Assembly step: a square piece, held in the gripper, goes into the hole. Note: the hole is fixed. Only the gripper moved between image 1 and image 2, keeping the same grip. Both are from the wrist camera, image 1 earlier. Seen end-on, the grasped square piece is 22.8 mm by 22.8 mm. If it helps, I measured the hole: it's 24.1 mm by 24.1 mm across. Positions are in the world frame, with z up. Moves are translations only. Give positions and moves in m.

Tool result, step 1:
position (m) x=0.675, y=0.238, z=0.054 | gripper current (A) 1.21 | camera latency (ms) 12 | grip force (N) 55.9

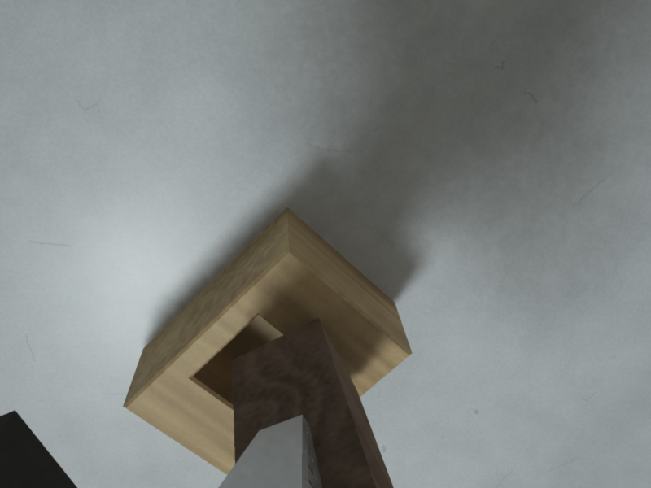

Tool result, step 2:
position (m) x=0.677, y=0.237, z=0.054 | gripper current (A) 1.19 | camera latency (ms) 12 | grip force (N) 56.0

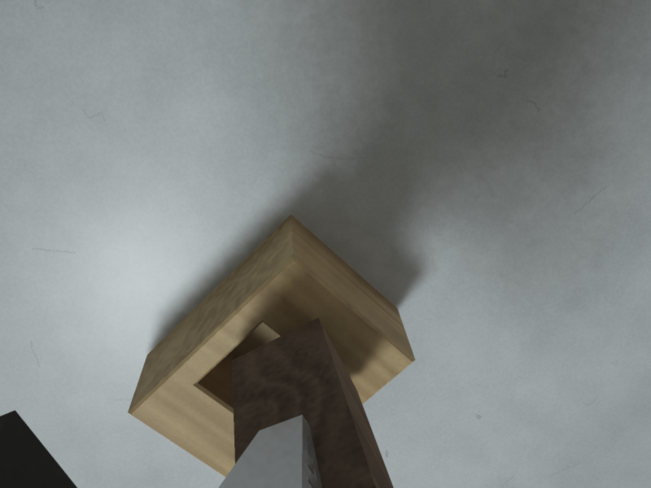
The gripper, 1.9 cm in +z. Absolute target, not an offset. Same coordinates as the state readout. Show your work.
Now at x=0.677, y=0.237, z=0.054
Move by x=0.000, y=0.000, z=0.019
x: 0.677 + 0.000 = 0.677
y: 0.237 + 0.000 = 0.237
z: 0.054 + 0.019 = 0.073
So: x=0.677, y=0.237, z=0.073

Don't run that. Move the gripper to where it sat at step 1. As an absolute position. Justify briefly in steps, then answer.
Now at x=0.677, y=0.237, z=0.054
Move by x=-0.002, y=0.001, z=0.000
x: 0.677 - 0.002 = 0.675
y: 0.237 + 0.001 = 0.238
z: 0.054 + 0.000 = 0.054
So: x=0.675, y=0.238, z=0.054

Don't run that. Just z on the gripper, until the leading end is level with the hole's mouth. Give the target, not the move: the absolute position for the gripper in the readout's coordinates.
x=0.677, y=0.237, z=0.049
